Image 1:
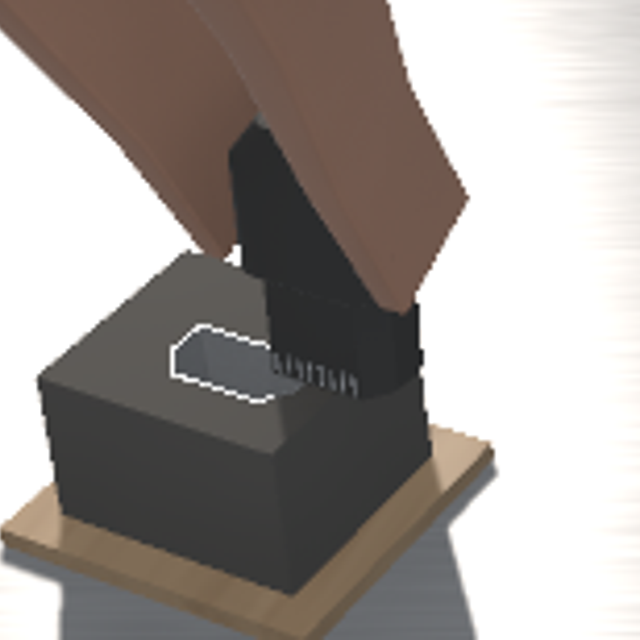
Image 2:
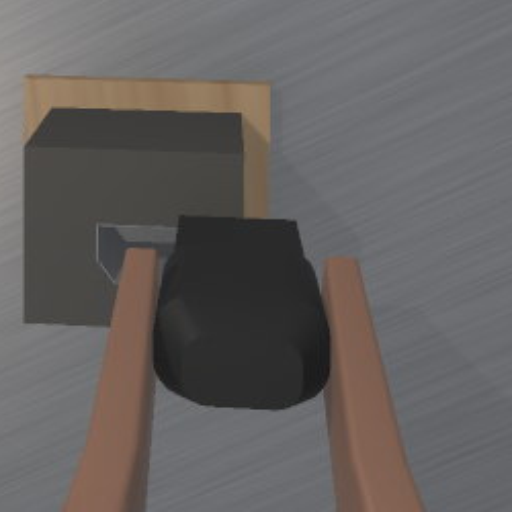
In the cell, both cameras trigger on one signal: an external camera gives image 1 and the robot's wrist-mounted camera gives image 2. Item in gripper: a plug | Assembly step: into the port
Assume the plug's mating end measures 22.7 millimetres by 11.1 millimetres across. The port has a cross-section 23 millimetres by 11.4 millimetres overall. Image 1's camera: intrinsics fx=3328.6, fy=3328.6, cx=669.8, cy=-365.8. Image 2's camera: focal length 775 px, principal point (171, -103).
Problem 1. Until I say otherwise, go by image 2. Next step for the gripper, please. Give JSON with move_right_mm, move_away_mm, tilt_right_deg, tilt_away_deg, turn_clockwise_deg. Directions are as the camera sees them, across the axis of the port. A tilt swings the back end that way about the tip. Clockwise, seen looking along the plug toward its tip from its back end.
{"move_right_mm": -15.9, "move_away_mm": 4.7, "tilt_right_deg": 0, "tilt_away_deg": 3, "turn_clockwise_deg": 0}
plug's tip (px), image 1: (339, 368)
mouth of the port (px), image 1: (238, 365)
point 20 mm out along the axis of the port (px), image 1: (220, 252)
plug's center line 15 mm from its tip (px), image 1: (330, 280)
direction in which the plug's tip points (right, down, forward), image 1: [0.05, 0.93, 0.36]
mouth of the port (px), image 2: (155, 255)
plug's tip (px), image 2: (237, 245)
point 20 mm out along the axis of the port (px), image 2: (145, 313)
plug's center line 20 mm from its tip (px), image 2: (239, 297)
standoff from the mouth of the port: 2 mm
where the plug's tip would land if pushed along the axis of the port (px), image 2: (236, 240)
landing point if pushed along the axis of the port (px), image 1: (341, 379)
